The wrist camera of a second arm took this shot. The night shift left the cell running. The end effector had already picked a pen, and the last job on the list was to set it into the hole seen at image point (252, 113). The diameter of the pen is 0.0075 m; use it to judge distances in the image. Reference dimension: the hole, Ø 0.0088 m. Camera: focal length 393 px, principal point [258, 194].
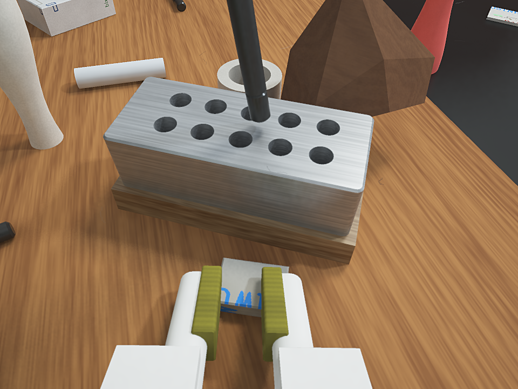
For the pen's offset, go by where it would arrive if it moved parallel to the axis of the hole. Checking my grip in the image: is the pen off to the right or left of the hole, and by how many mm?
Right, 3.3 mm

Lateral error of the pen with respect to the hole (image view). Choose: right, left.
Right

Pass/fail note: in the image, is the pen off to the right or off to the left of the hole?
Off to the right

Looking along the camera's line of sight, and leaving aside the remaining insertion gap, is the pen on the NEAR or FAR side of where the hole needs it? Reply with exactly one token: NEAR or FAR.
NEAR

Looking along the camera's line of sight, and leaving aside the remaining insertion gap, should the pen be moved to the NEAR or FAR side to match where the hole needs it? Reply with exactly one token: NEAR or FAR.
FAR

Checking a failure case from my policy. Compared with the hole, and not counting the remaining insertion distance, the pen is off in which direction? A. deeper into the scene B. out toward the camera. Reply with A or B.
B

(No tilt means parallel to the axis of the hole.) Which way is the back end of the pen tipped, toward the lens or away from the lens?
Away from the lens

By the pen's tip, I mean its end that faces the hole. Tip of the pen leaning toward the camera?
Yes

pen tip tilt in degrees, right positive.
9

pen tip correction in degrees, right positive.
-9

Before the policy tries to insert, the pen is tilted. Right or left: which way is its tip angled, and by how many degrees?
Right, 9 degrees
